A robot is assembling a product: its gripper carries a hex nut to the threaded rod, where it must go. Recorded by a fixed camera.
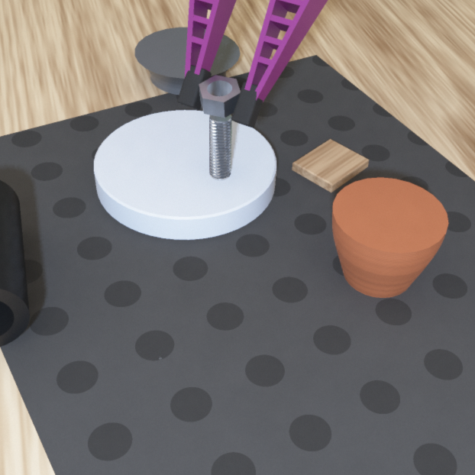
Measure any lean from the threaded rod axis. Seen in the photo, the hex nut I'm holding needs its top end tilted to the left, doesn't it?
No

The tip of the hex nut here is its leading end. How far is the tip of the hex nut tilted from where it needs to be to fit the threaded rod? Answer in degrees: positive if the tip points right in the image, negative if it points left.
+3.2°

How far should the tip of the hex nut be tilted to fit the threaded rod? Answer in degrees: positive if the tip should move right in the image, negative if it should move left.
-3.2°

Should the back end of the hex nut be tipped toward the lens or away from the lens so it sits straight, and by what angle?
Away from the lens, 7.2°

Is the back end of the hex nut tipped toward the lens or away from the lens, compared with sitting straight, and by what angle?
Toward the lens, 7.2°
